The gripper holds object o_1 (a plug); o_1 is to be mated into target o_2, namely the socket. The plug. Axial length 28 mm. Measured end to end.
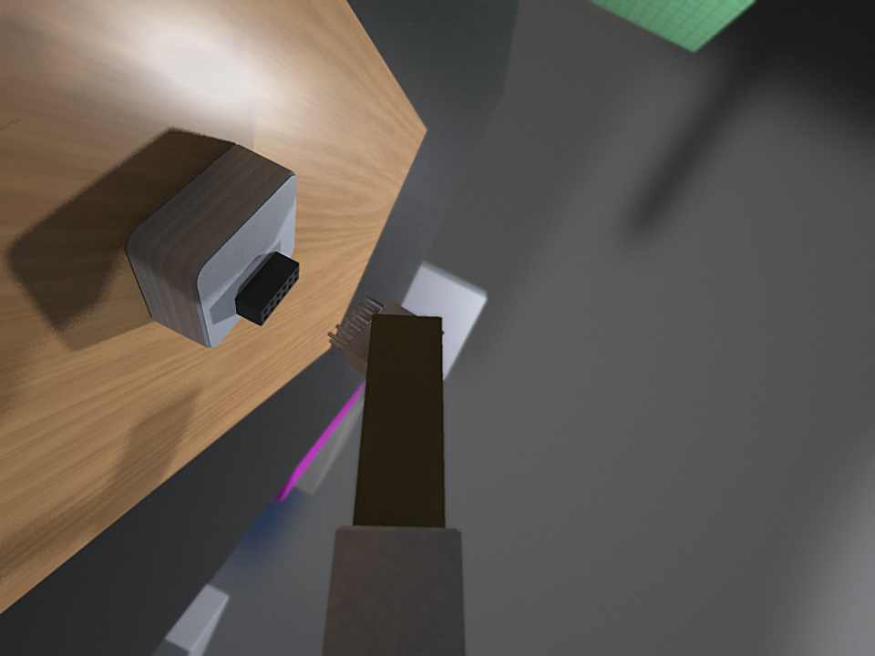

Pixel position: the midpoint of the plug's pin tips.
(348, 318)

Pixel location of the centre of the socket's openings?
(281, 294)

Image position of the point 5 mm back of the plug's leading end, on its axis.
(361, 326)

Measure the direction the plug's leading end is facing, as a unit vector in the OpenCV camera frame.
[-0.82, -0.49, 0.30]

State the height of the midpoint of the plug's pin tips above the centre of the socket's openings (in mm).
22.9

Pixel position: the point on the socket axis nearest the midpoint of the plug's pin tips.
(346, 327)

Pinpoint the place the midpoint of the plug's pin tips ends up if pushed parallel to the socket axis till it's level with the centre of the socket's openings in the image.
(282, 284)

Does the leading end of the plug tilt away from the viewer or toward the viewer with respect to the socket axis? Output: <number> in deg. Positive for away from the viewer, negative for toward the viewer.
17

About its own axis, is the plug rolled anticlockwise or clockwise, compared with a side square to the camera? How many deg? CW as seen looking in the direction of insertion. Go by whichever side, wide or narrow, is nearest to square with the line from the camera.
28° clockwise

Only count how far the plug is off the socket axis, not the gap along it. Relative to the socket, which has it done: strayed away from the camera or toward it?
toward

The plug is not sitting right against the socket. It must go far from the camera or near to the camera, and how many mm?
Far from the camera, by 3.8 mm.

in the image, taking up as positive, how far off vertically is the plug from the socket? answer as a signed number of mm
+2.7 mm

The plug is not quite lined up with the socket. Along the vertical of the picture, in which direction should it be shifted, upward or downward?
Downward

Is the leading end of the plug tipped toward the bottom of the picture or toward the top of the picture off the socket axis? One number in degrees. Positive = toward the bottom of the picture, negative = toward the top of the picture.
-5

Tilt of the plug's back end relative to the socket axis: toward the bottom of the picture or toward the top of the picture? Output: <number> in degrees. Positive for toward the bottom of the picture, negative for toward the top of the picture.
5
